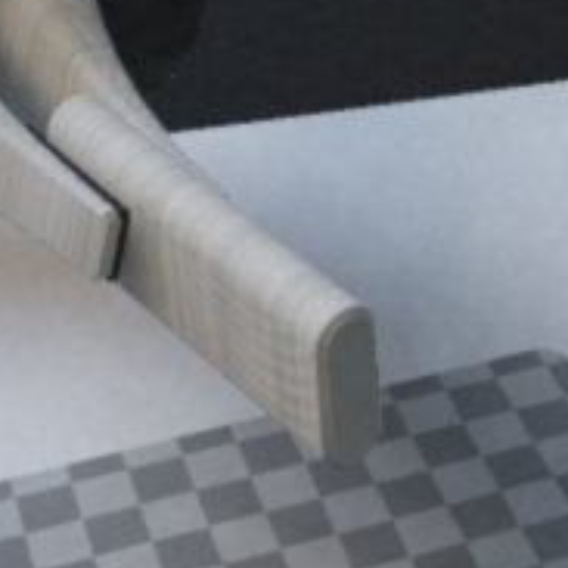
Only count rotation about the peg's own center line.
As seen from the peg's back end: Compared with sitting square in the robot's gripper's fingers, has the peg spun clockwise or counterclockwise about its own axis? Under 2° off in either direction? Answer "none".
clockwise
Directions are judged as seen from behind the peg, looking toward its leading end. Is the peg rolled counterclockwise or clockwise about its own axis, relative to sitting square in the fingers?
clockwise
